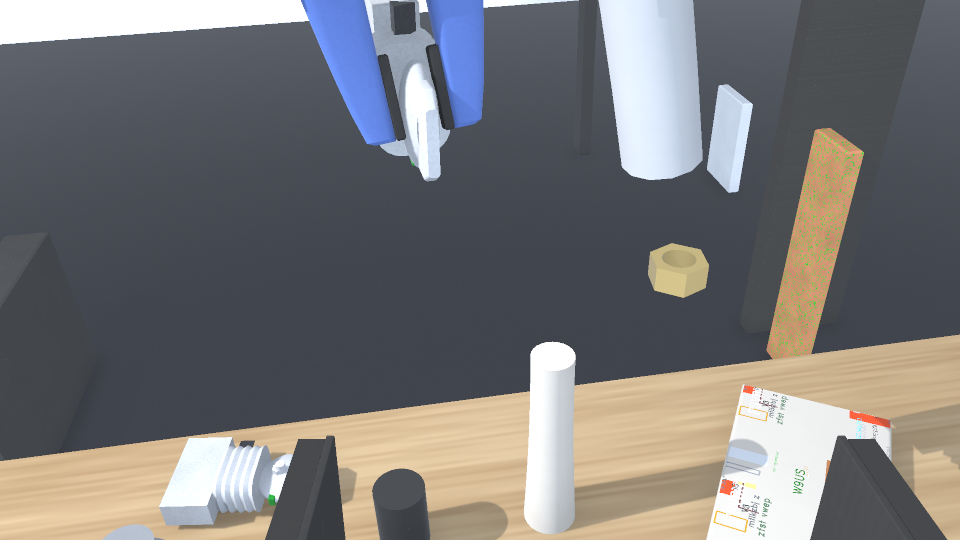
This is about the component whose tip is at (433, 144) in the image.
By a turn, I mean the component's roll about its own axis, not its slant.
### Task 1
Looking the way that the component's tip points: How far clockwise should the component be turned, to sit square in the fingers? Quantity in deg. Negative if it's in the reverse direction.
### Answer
7.0
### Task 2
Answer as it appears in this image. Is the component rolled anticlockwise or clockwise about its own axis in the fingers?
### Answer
Clockwise
